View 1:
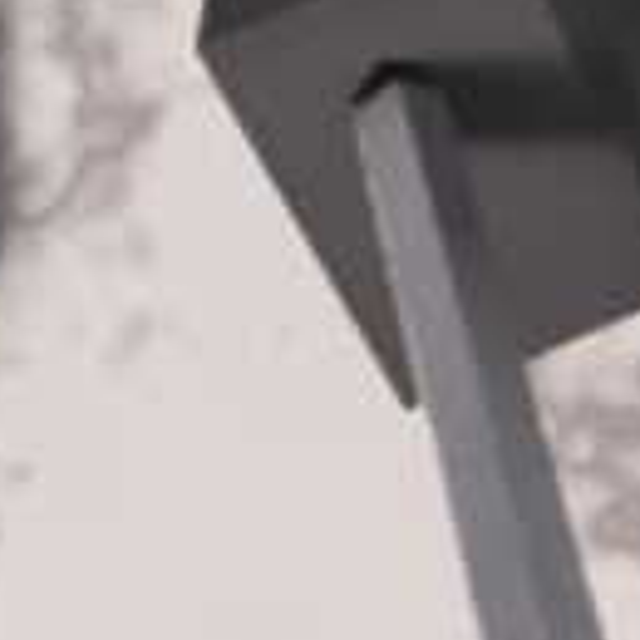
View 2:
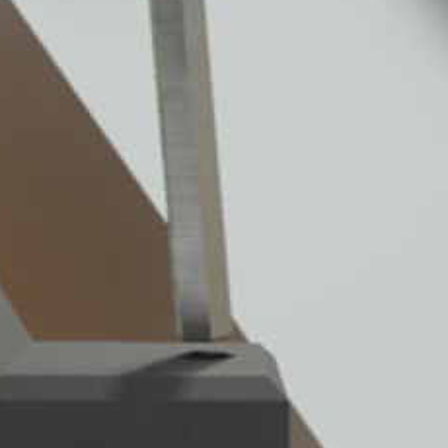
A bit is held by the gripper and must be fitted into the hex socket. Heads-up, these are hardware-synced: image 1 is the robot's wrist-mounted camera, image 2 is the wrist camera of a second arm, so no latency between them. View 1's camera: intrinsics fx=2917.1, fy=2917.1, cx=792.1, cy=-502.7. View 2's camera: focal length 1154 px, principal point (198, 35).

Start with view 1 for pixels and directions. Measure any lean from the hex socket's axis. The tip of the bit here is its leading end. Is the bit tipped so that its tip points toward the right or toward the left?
Its tip points toward the left.
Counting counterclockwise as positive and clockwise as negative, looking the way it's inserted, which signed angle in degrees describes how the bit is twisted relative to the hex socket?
-18°
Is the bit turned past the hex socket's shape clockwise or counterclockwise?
clockwise
